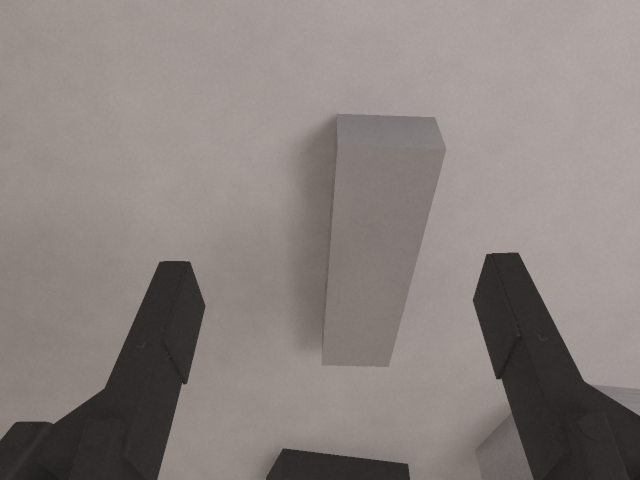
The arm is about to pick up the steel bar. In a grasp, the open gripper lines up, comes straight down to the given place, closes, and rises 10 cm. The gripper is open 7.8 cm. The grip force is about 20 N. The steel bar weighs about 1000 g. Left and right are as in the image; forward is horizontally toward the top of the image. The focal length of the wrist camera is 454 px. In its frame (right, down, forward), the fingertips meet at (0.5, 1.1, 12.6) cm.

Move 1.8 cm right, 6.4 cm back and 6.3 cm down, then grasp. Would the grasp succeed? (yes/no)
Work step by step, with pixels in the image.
Open fingertips: (287, 272) and (451, 268)
Their height above the table: 1.5 cm
Way in: clear.
The fingers overlap it by 0.8 cm from their tips.
Width at the pads: 3.9 cm
Once gripped, the pads press on it about 5° from head-on.
Weight: about 1000 g
Center of mass: (367, 264), 0.0 cm horizontally from the middle of where it's gripped
The pads can hold that.
Answer: yes

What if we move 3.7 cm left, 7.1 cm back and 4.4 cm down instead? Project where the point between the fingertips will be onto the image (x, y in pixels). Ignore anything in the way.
(250, 310)

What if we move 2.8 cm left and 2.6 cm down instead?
(249, 218)

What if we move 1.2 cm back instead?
(336, 307)

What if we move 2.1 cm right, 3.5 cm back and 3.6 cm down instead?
(386, 270)
